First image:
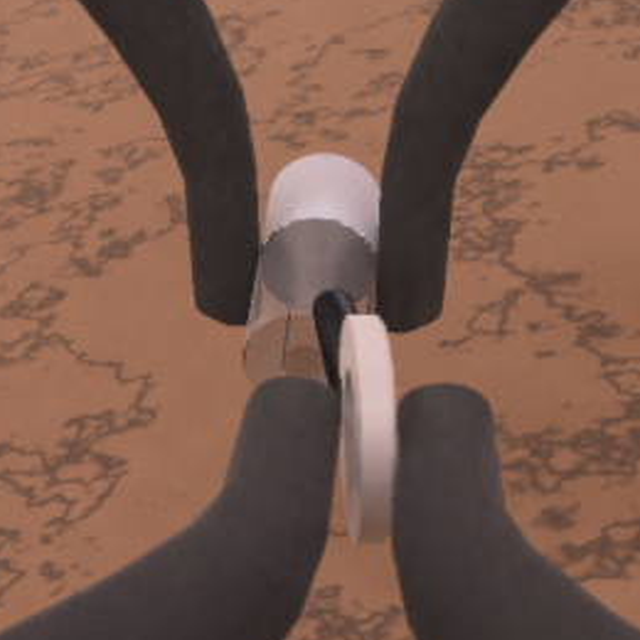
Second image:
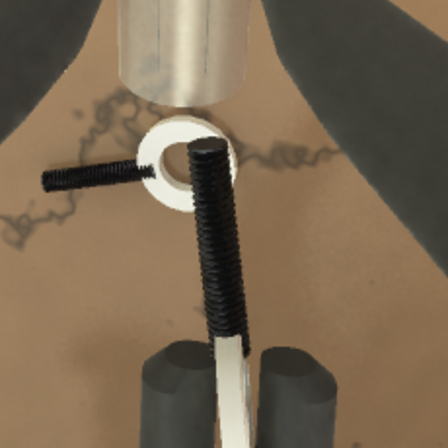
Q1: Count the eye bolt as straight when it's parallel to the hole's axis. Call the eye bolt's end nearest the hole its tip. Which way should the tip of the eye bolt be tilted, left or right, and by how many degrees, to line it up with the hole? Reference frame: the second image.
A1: Right, 9 degrees
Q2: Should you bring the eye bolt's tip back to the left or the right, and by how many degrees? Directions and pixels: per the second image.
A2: The right, 9°
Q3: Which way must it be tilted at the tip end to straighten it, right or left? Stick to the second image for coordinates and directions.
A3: right
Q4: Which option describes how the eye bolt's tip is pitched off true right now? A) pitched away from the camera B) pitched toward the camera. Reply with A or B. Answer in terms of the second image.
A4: A
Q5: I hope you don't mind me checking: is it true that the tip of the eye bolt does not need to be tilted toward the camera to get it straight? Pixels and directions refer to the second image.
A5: No
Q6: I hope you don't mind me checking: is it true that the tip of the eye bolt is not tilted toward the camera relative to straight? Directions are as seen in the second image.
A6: Yes
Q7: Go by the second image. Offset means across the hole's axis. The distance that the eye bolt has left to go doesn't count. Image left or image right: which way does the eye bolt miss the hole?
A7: Image right
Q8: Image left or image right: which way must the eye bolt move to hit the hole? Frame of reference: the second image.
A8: Image left
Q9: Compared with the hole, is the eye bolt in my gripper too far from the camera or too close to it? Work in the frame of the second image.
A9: It's too close to the camera.
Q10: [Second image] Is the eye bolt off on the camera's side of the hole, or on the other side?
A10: the camera's side
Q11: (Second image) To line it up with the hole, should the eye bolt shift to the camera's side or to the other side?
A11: the other side
